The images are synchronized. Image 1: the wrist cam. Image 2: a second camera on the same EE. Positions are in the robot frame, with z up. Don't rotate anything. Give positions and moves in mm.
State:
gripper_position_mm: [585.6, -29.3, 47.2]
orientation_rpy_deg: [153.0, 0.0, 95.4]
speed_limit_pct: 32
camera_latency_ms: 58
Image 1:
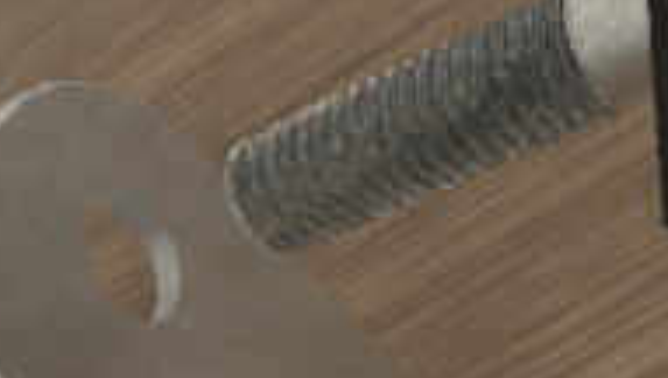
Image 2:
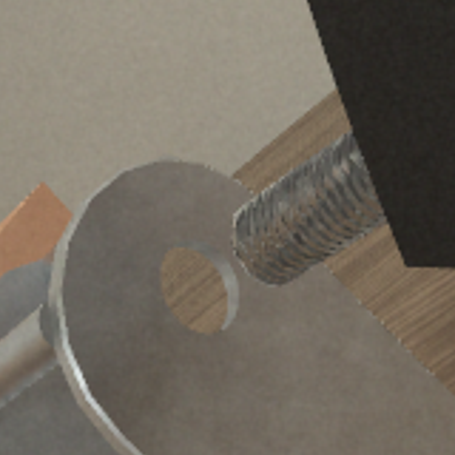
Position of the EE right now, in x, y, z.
[585.6, -29.3, 47.2]
